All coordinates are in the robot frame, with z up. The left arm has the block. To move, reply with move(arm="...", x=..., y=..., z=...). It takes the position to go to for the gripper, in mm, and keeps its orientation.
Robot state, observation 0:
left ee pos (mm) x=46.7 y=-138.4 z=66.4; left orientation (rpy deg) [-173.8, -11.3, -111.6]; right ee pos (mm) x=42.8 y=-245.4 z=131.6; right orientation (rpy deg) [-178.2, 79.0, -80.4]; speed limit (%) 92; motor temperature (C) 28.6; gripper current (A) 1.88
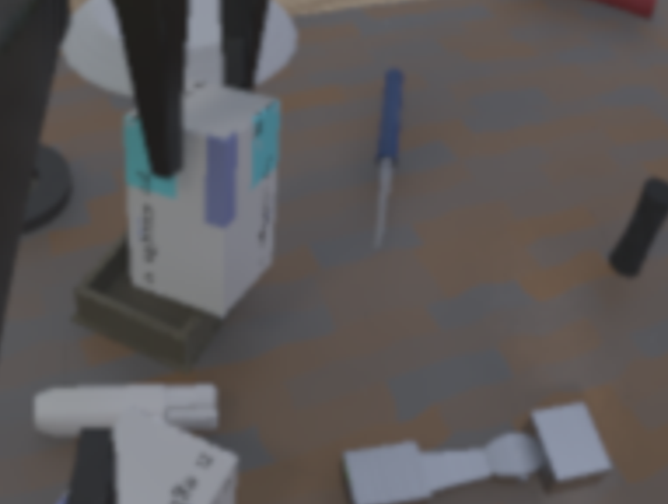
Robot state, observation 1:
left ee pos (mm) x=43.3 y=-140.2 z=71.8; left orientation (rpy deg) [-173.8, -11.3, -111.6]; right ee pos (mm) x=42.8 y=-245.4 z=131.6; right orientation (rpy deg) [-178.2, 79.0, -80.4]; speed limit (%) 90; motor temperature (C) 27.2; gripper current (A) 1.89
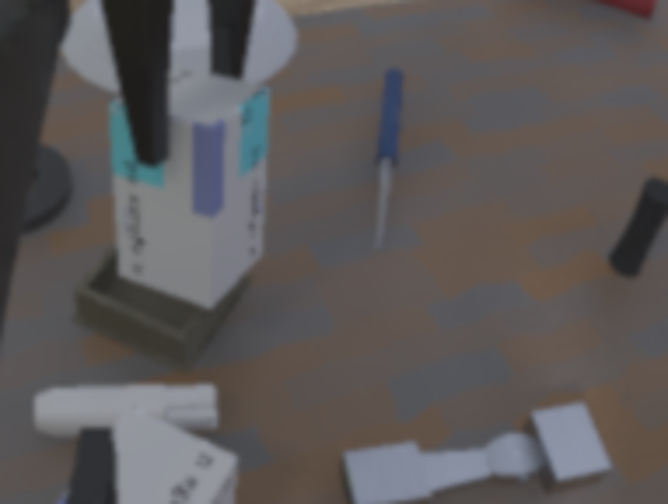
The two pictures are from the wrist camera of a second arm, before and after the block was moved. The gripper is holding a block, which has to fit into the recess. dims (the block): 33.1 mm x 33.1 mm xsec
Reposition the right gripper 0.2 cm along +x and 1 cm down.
move(arm="right", x=44.8, y=-245.4, z=121.6)

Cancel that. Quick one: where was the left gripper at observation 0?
x=46.7 y=-138.4 z=66.4
